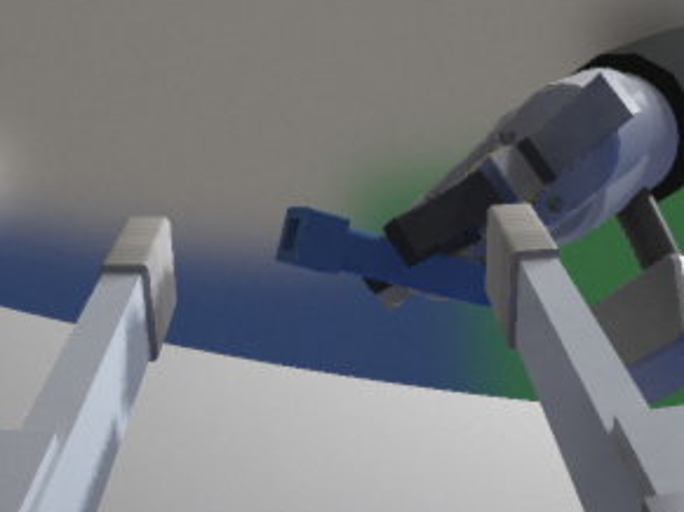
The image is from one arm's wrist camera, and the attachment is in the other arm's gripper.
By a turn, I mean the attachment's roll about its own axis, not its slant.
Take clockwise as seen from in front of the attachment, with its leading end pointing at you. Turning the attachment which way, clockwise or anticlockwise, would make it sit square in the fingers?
anticlockwise
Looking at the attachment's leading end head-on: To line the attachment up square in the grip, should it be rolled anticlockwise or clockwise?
anticlockwise
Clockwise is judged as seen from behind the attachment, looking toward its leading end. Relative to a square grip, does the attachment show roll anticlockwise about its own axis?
yes
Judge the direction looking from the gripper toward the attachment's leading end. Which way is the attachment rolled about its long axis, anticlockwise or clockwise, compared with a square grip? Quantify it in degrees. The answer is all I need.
anticlockwise, 31 degrees
